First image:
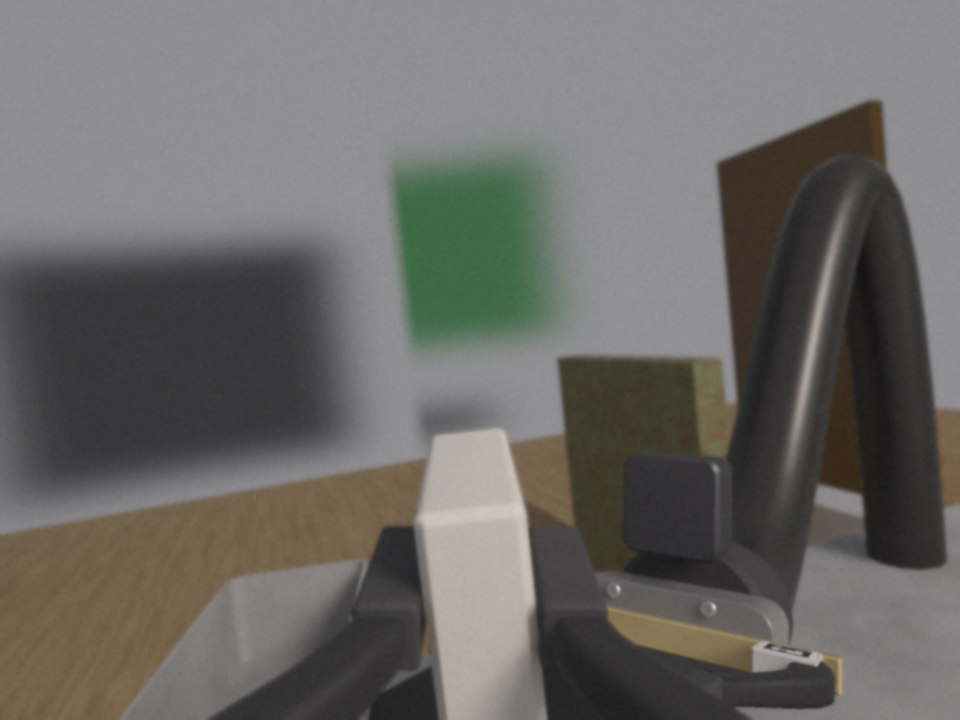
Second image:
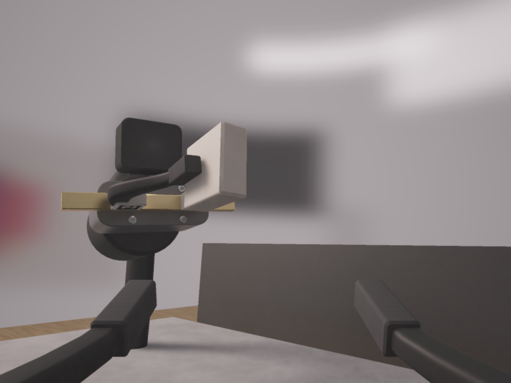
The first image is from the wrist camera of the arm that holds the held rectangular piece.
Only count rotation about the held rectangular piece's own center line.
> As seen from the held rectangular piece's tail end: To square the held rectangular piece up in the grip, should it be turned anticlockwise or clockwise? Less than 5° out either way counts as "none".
Clockwise
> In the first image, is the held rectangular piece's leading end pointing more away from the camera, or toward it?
Away
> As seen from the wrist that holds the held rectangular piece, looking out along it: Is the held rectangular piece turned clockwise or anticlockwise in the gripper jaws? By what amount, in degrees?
Anticlockwise, 6°
